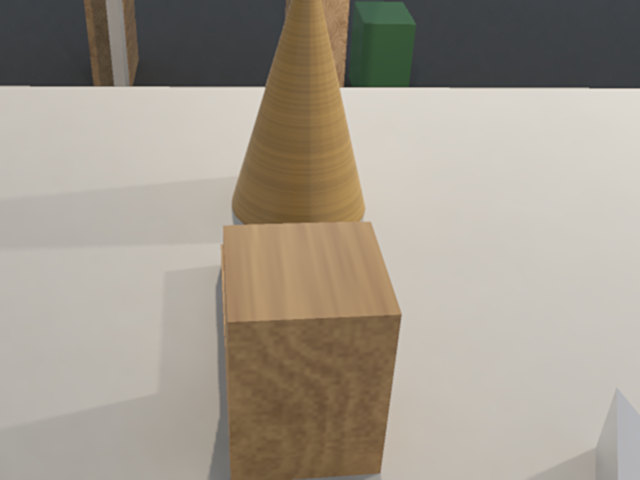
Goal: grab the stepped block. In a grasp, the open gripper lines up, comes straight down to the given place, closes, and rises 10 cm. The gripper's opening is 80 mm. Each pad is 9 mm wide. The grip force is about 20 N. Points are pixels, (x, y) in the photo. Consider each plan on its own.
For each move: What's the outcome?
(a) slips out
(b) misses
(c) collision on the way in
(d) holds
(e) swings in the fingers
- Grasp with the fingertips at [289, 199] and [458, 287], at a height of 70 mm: a
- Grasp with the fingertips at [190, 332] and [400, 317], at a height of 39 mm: d
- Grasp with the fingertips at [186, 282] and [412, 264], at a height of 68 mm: d
